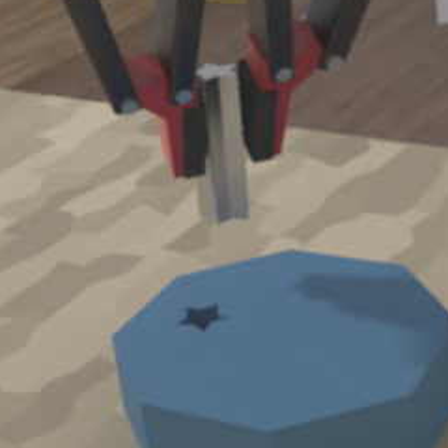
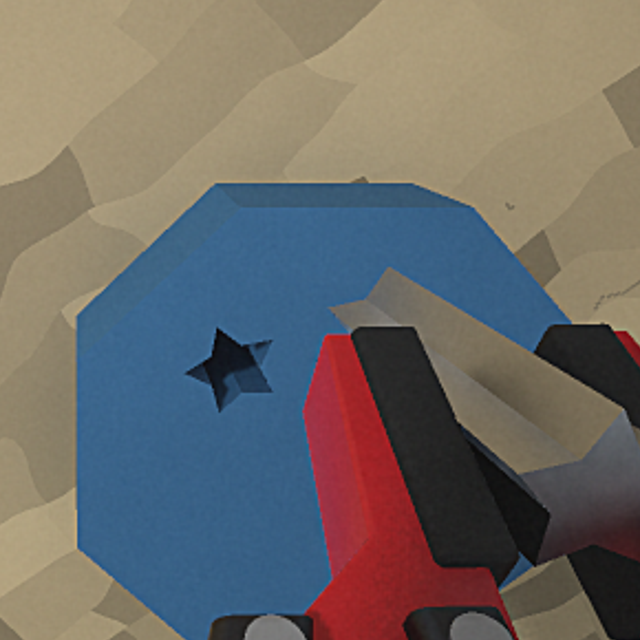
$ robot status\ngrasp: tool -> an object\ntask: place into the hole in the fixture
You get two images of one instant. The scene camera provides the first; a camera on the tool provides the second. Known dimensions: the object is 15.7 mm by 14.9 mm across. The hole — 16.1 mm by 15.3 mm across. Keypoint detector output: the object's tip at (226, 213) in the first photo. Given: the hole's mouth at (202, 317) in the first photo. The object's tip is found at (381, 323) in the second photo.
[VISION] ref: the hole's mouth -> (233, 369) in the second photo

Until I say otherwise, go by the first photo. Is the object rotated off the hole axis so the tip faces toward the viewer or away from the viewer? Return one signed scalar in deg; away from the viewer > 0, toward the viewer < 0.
-1
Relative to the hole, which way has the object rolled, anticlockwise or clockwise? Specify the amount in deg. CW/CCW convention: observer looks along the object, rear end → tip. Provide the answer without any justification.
22 degrees clockwise
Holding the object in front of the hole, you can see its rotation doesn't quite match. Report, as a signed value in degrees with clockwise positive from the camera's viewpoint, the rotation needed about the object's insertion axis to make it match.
-22 degrees
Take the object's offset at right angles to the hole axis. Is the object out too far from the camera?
Yes
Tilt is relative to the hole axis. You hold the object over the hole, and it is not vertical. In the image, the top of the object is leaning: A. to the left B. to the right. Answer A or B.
B
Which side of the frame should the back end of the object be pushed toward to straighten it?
Left
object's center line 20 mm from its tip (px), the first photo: (221, 151)
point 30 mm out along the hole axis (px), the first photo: (188, 224)
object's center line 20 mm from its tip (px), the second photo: (454, 381)
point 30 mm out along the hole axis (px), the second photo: (275, 454)
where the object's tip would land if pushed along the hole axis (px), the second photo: (330, 278)
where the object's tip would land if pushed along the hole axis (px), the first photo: (235, 281)
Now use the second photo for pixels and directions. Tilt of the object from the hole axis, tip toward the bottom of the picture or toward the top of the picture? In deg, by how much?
0 degrees
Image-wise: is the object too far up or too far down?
Too far up
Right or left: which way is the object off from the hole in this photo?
It's off to the right.
